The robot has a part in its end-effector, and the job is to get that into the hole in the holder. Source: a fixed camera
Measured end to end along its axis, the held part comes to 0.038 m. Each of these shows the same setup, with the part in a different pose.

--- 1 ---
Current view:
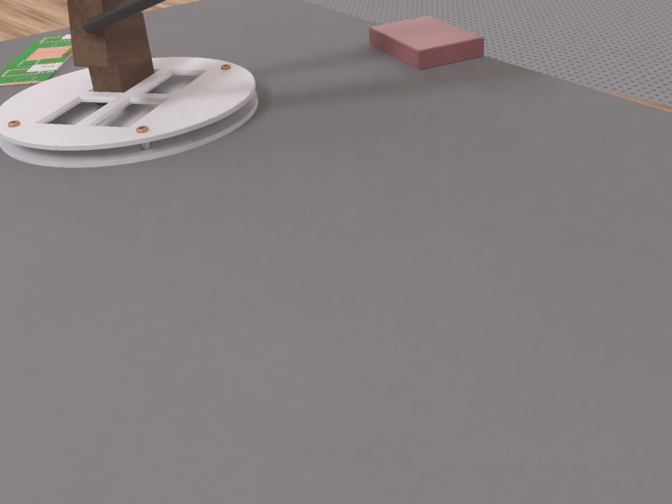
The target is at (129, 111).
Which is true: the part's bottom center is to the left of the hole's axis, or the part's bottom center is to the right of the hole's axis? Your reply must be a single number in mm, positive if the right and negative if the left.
-3
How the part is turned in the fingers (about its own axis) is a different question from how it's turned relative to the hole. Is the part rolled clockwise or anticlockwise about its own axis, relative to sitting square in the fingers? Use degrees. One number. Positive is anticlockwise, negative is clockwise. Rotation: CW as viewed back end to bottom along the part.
-21
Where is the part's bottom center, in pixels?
(110, 63)

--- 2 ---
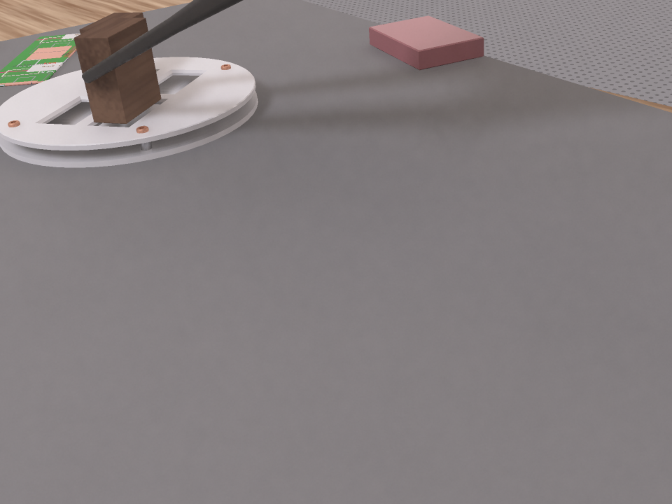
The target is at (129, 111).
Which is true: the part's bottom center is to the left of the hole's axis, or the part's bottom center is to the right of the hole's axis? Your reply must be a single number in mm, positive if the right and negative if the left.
0
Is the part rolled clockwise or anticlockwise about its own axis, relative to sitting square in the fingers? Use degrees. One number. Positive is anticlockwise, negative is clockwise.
0
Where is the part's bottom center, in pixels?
(128, 110)

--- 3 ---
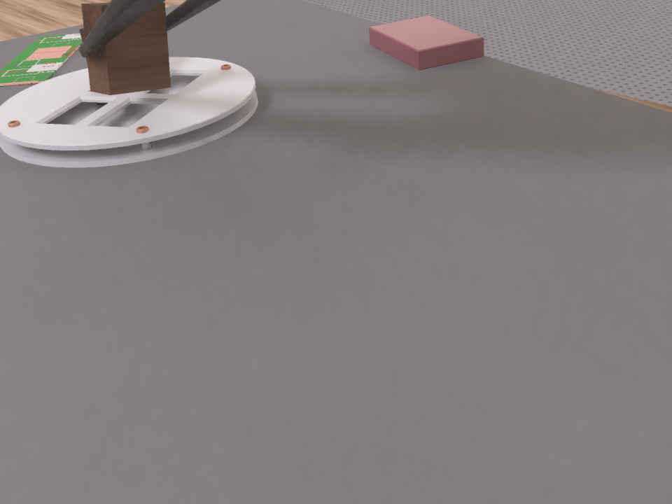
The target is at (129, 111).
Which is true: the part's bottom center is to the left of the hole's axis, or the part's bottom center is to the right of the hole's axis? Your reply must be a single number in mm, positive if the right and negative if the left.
3
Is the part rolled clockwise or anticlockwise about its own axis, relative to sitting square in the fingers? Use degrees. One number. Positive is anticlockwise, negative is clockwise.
0
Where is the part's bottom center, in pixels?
(131, 89)

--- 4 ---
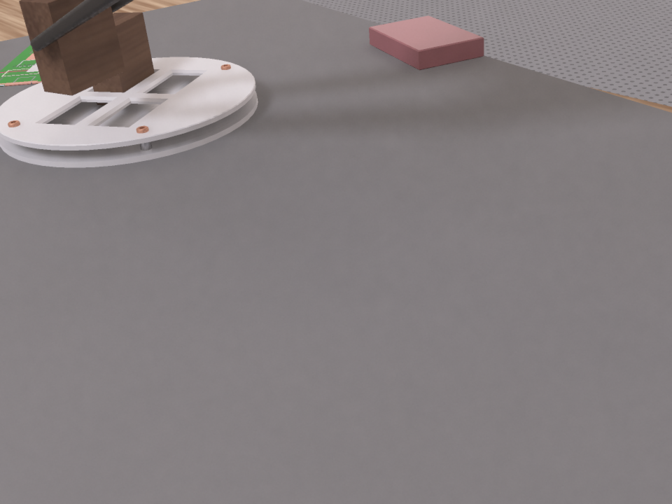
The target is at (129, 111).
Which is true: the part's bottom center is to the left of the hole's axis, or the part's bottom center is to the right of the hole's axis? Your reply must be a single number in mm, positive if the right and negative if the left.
-15
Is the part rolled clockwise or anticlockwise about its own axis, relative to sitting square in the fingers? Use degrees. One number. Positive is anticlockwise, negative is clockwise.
-13
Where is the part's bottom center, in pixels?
(85, 81)

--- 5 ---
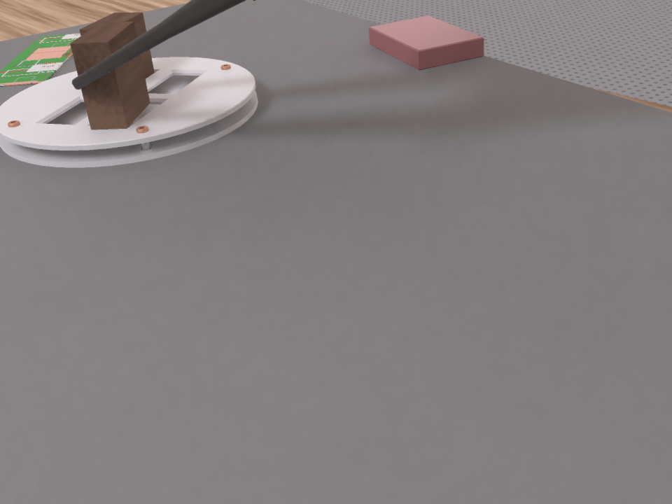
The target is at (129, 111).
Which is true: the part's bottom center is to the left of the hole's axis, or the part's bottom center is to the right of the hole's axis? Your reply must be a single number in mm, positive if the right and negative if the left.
-4
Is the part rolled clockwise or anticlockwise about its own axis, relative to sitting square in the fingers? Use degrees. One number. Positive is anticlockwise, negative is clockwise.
12
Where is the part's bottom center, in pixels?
(121, 116)

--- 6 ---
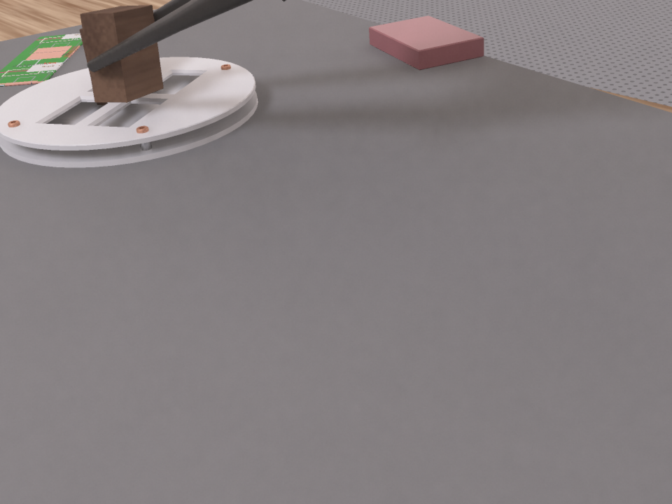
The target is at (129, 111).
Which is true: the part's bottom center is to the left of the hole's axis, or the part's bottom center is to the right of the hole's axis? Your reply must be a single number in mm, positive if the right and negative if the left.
2
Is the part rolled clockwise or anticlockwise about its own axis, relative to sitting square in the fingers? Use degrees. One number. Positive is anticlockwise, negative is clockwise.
0
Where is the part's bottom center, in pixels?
(130, 95)

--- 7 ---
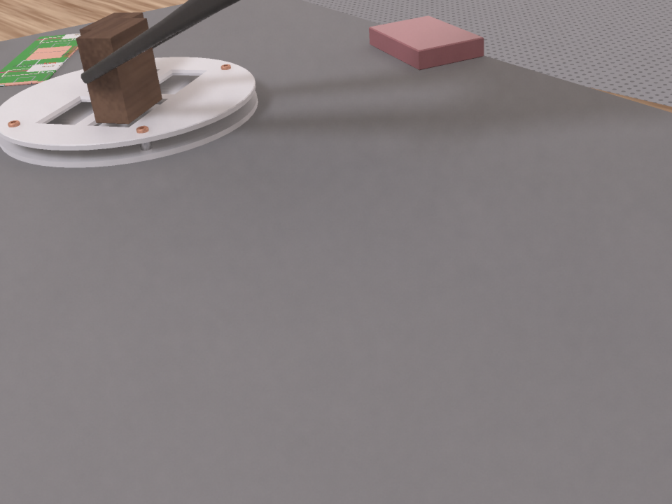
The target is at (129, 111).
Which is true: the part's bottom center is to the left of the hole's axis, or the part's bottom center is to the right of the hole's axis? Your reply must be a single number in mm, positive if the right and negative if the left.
1
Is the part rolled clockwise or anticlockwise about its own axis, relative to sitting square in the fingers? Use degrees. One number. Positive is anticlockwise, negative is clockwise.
5
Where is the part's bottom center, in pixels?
(130, 110)

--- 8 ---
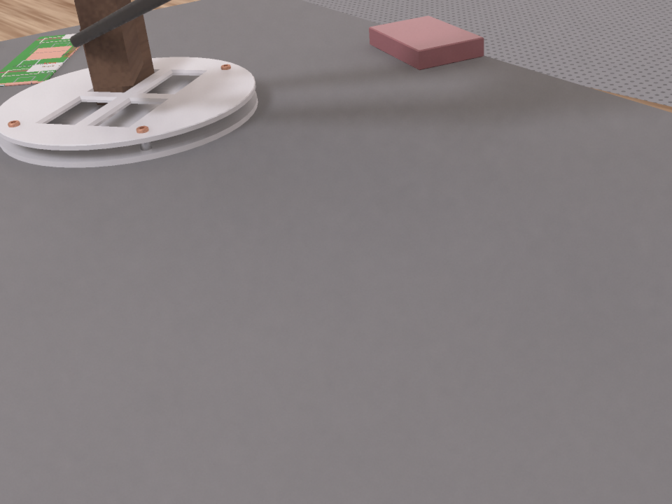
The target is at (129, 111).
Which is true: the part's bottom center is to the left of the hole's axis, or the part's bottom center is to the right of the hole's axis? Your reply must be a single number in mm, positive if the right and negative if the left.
0
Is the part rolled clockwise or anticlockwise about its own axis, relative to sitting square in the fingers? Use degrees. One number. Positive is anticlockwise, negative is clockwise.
21
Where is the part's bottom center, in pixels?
(120, 76)
